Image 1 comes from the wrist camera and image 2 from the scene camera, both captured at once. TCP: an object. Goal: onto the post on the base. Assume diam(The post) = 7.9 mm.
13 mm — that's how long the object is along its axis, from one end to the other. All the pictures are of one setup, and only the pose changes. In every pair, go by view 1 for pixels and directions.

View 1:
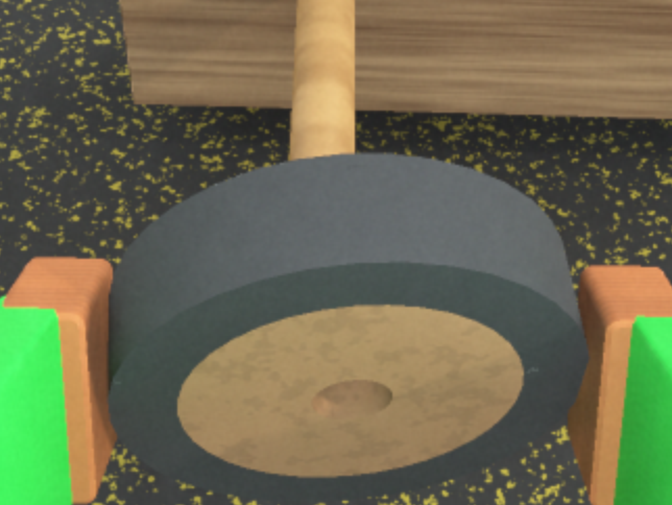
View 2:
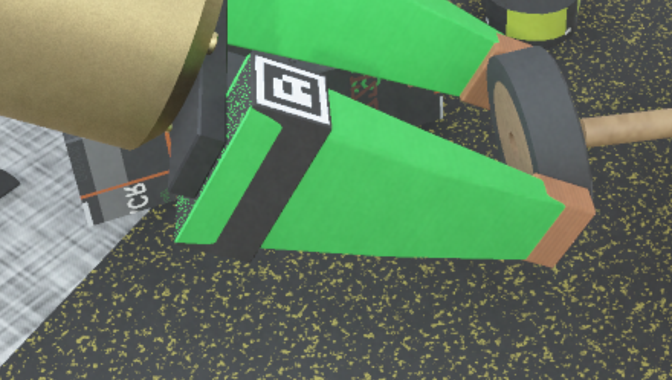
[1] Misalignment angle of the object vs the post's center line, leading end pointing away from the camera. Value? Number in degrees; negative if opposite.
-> -5
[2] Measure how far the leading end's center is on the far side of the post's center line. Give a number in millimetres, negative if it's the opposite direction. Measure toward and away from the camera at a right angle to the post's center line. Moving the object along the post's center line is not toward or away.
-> -3
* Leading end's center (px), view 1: (340, 295)
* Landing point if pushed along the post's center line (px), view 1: (340, 247)

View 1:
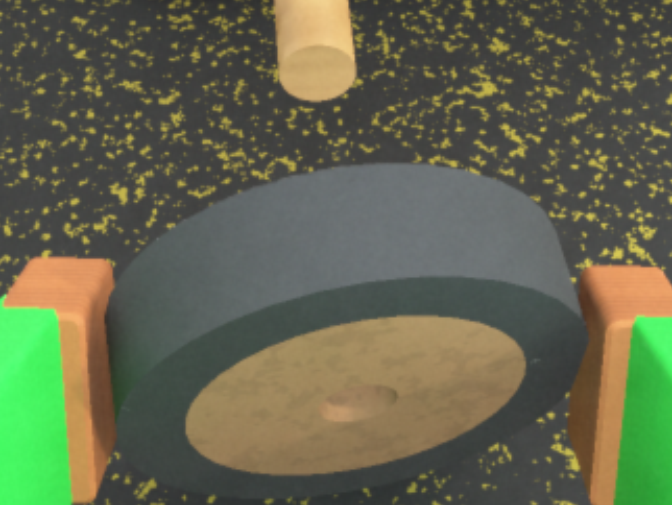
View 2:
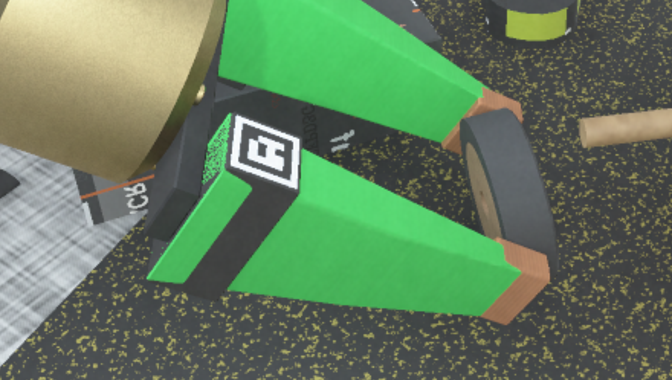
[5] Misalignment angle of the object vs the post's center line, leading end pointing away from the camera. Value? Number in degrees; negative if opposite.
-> -6
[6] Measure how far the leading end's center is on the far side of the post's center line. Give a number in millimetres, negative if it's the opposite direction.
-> +19
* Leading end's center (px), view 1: (335, 295)
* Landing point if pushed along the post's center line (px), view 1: (326, 196)
